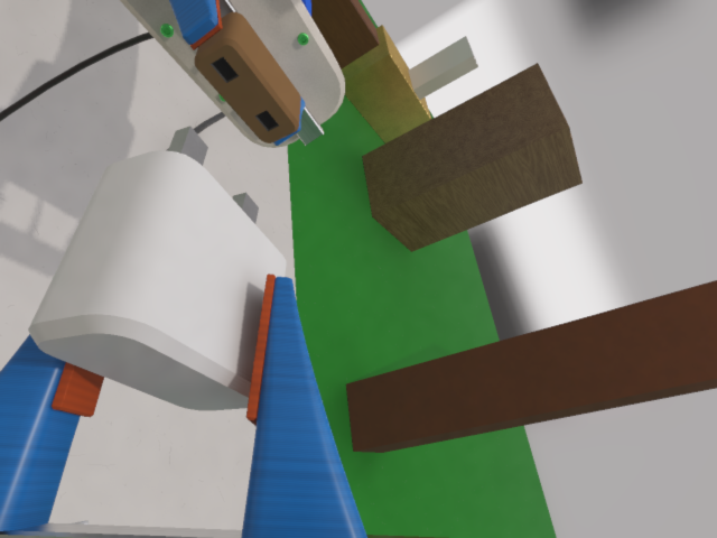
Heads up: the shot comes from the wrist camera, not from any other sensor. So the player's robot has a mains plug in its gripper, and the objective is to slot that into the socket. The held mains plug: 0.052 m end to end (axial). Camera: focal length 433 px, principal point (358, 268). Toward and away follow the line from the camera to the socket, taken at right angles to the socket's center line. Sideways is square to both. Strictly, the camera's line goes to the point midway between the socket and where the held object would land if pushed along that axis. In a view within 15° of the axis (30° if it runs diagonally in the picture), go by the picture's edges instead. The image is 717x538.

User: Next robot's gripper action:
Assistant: Tilt the mains plug's tail end 2.3° right and 2.9° closer to the camera, pivoting on its tip. Turn it 7.6° counterclockwise, as seen from its tail end. Shift the mains plug 2.6 mm right and 14.8 mm farther from the camera. Then guide it straight in.
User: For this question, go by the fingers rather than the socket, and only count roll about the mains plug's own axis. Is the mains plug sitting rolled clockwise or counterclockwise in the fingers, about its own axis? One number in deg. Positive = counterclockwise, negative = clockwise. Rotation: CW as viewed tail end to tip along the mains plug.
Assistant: +26.0
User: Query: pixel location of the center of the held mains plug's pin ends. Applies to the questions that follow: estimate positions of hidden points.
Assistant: (221, 171)
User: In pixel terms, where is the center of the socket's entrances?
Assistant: (247, 97)
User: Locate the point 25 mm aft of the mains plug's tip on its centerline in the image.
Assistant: (198, 256)
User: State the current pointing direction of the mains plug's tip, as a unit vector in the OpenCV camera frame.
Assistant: [0.03, -0.84, 0.54]
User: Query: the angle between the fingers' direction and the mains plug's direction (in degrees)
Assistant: 7.3
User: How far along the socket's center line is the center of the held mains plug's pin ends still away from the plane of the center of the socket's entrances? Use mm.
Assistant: 52.2 mm
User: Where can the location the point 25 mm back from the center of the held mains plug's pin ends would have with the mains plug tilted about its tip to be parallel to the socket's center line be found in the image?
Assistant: (203, 254)
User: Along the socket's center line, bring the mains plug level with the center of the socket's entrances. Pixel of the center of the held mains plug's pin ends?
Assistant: (247, 54)
